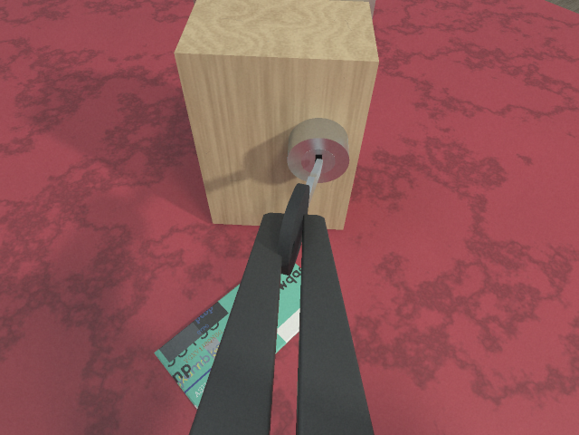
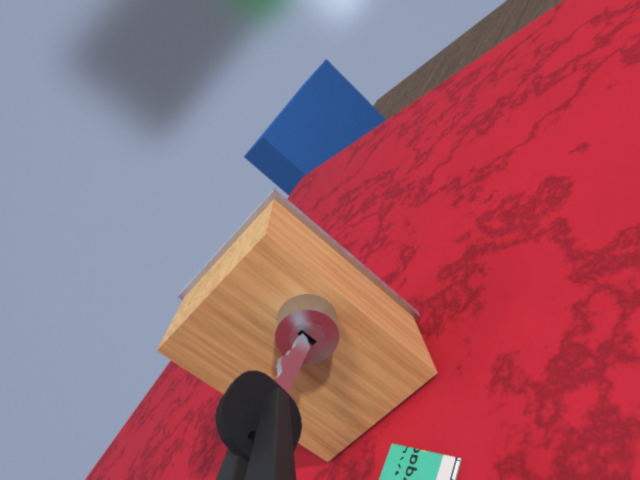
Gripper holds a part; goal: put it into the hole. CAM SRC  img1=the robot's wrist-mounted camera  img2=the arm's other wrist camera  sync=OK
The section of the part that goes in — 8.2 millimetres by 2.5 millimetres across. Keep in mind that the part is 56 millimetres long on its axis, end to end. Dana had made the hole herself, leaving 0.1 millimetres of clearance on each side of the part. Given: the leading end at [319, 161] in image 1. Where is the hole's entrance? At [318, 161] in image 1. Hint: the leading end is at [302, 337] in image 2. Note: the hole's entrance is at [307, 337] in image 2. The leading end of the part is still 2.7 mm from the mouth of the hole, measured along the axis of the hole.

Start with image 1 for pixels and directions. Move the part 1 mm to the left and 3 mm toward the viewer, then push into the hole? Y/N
No. That move goes the wrong way. Swing the part's rear end 11° to the right and 13° away from the viewer, pivoting on its leading end. Move the part 1 mm to the left and 3 mm away from the viewer. Then slide it straight in.
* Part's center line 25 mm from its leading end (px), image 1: [306, 198]
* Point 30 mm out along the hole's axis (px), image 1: [317, 219]
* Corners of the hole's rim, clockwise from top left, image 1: [315, 154], [322, 154], [320, 169], [314, 169]
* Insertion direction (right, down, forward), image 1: [0.05, -0.79, 0.61]
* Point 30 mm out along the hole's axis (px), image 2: [307, 390]
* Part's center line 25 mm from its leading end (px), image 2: [280, 380]
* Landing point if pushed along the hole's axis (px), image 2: [302, 333]
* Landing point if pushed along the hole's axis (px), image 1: [319, 156]
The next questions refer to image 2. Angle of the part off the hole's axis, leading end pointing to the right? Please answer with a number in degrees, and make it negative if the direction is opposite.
17
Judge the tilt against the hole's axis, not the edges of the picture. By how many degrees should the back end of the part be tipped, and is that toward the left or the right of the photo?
17°, toward the right.
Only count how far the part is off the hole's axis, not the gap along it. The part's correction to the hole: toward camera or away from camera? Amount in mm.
Away from camera, 2 mm.
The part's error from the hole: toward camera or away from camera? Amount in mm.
Toward camera, 2 mm.
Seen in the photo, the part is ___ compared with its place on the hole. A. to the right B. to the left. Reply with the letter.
B
